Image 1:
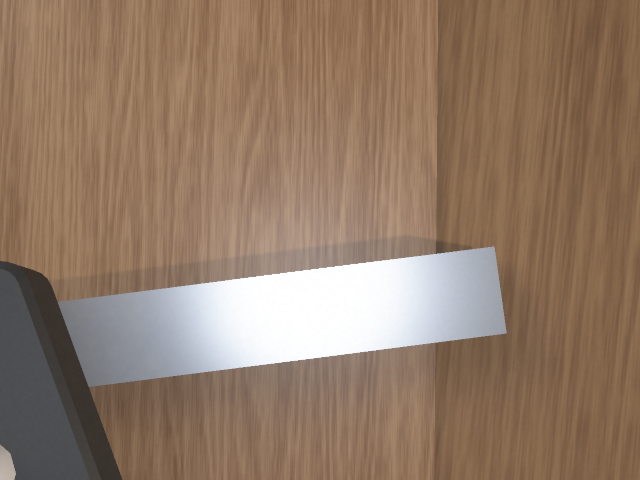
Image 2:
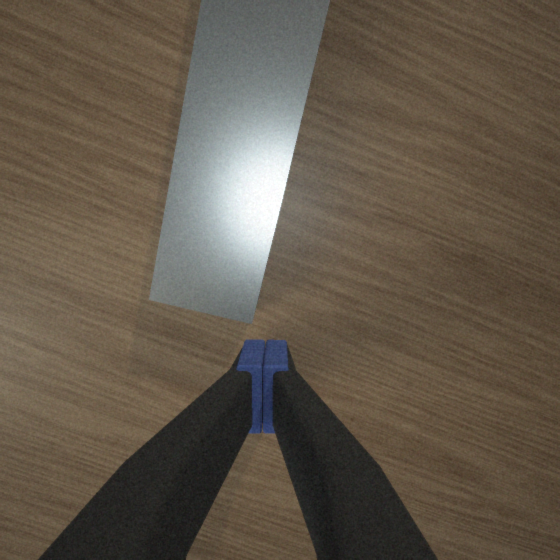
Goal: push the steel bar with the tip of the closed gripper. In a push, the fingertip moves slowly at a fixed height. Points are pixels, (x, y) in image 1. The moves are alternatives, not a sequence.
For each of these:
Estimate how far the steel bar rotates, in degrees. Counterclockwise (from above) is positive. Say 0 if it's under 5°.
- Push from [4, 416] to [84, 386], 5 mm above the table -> 0
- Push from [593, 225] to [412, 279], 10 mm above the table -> 0
